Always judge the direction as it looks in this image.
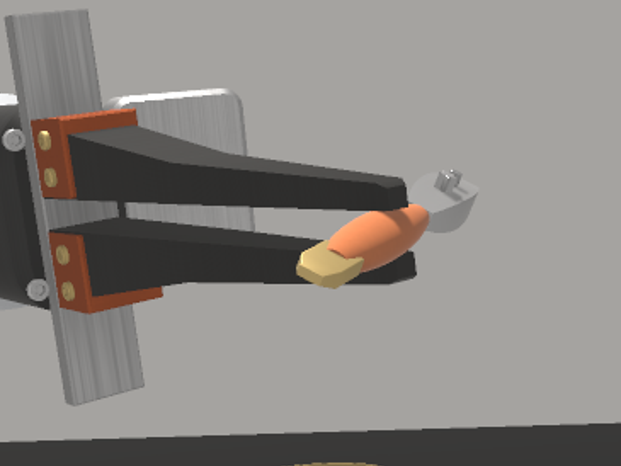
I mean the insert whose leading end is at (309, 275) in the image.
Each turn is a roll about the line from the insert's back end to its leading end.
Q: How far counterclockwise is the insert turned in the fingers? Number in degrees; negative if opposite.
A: -29.8
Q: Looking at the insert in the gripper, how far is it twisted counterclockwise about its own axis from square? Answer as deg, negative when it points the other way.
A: -29.8
